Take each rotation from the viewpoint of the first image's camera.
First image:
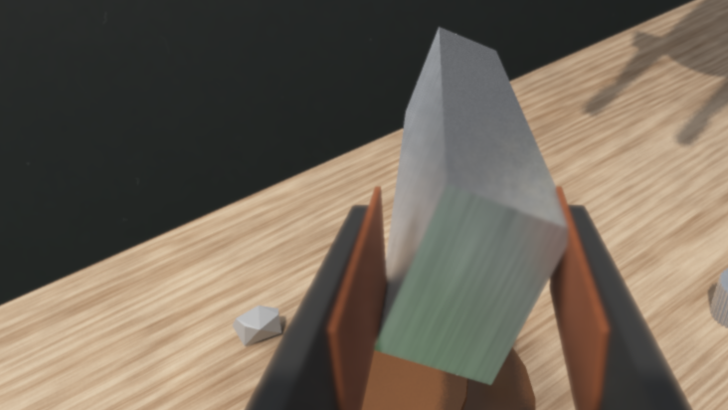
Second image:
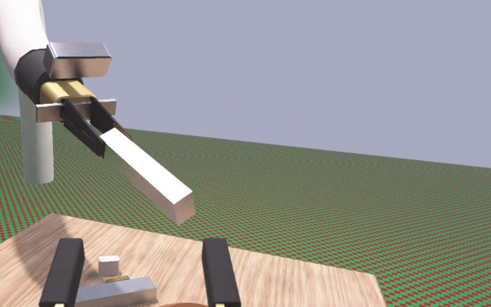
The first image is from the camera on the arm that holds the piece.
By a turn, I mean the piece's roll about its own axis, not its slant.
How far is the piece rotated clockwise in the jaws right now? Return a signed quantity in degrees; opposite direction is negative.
+23
